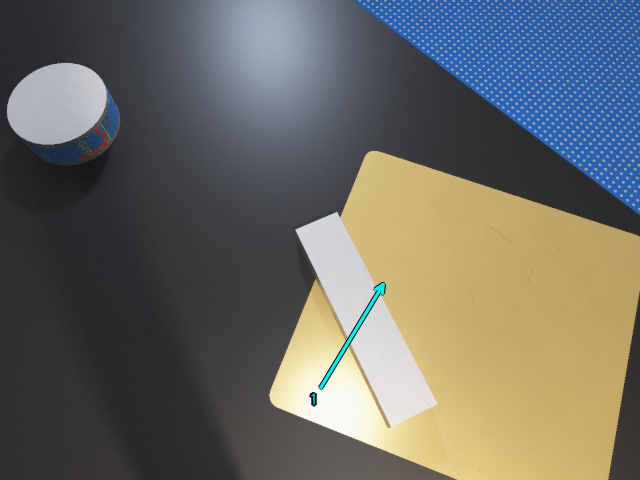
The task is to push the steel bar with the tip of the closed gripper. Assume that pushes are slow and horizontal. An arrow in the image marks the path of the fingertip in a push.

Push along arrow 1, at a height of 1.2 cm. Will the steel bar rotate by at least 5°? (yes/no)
yes

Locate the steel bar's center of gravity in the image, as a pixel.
(361, 314)
